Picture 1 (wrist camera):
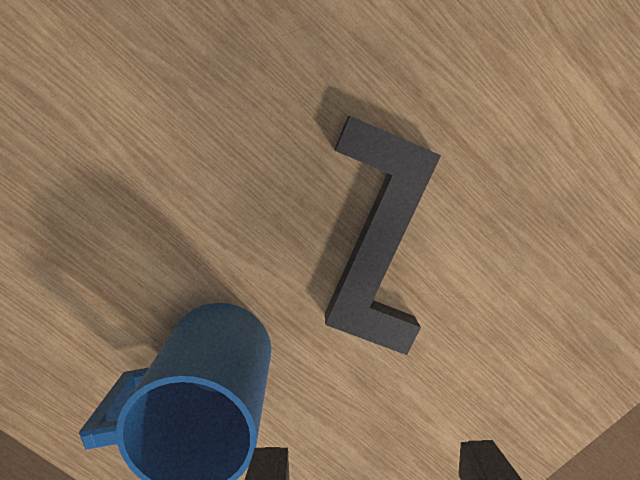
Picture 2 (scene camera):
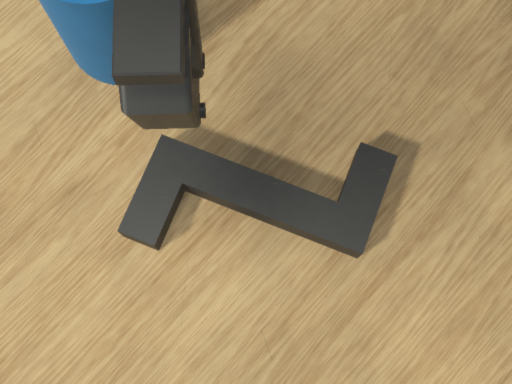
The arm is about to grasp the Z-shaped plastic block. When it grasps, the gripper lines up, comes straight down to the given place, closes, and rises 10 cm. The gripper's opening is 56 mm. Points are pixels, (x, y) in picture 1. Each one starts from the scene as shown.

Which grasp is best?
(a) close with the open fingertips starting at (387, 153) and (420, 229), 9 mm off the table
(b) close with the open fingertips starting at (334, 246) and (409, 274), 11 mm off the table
(b)

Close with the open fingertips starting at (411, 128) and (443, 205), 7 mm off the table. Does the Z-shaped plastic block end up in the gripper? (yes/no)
no

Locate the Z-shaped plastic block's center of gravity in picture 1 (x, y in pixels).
(378, 240)

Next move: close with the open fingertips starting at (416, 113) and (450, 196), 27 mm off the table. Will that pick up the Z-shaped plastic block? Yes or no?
No

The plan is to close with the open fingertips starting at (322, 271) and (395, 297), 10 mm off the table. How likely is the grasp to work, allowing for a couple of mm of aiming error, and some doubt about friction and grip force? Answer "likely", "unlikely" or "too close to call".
likely

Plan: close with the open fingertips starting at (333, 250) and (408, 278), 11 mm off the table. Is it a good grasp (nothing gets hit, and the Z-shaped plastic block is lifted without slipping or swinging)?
Yes
